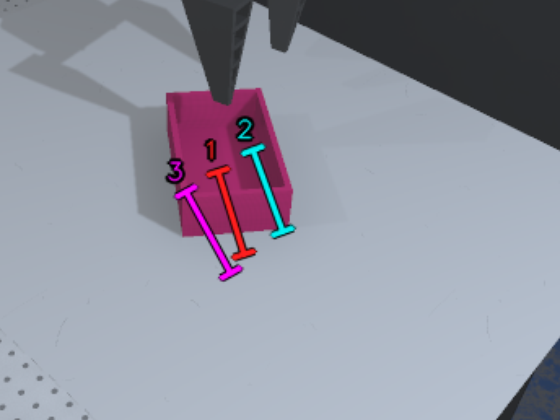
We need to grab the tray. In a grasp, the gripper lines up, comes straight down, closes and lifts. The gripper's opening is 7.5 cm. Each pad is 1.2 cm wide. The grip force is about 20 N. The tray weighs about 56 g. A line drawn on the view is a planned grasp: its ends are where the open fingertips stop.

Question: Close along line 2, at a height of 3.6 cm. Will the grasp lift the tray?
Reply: No.
